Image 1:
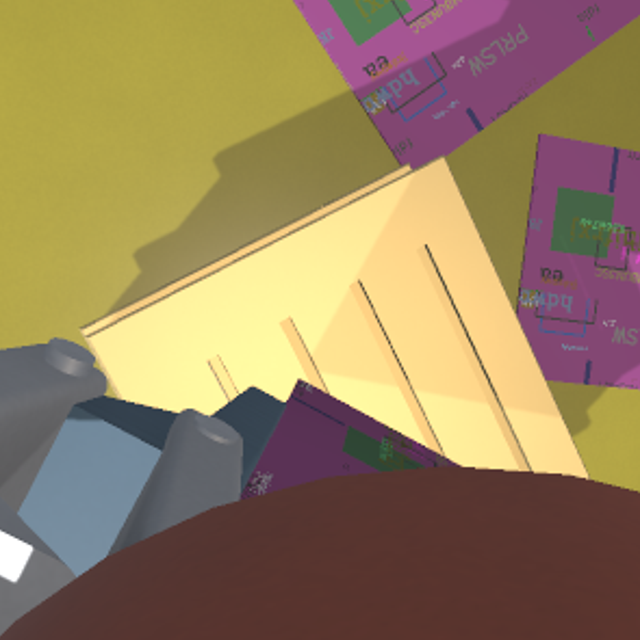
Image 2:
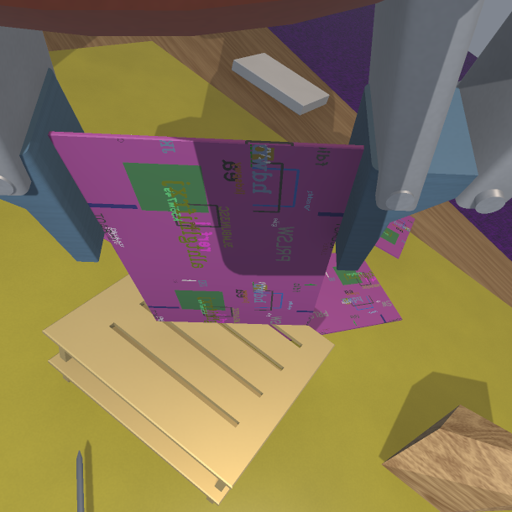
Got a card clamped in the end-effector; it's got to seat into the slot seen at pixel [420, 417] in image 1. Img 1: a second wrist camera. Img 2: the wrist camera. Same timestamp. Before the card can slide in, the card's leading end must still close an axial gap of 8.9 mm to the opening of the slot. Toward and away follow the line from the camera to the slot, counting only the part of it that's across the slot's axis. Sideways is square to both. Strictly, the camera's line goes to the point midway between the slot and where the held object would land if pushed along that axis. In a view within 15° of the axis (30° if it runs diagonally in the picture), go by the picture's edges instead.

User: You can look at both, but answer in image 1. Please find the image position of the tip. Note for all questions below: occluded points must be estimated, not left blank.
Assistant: (433, 453)
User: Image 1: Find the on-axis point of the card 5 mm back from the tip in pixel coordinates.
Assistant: (433, 461)
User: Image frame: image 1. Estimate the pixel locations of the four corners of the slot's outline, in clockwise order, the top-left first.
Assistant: (349, 285), (360, 280), (486, 540), (476, 546)
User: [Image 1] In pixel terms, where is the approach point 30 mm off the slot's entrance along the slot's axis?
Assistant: (485, 444)
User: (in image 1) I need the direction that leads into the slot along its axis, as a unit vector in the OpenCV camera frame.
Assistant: [-0.34, -0.08, 0.94]
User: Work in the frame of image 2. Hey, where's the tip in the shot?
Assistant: (233, 322)
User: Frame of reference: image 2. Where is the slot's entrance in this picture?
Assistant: (223, 325)
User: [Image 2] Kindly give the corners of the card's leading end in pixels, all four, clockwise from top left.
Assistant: (160, 319), (305, 323), (305, 325), (160, 321)
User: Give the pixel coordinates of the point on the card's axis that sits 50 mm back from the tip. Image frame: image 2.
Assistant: (223, 249)
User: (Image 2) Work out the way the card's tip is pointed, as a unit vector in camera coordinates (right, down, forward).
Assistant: [-0.05, 0.40, 0.91]
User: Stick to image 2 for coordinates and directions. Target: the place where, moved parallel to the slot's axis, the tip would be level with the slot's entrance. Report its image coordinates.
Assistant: (228, 336)
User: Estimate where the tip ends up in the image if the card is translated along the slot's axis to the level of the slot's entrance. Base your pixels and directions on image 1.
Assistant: (416, 444)
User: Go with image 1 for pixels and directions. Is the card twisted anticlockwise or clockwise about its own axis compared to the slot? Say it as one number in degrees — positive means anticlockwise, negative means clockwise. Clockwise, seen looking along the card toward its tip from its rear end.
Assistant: 35
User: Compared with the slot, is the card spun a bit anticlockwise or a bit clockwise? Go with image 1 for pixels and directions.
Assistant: anticlockwise
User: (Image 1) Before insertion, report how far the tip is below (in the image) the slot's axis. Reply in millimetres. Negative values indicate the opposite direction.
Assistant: 5
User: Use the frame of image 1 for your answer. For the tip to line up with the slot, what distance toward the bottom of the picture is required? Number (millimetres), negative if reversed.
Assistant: -5
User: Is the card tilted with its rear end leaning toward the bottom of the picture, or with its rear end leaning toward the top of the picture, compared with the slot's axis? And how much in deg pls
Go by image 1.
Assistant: down, 15°
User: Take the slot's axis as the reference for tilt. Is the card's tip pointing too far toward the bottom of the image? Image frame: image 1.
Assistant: No
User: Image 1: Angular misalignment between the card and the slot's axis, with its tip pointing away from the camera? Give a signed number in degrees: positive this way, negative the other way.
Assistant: 16
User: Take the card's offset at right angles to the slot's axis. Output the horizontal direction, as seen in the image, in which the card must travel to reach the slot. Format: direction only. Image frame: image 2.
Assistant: left
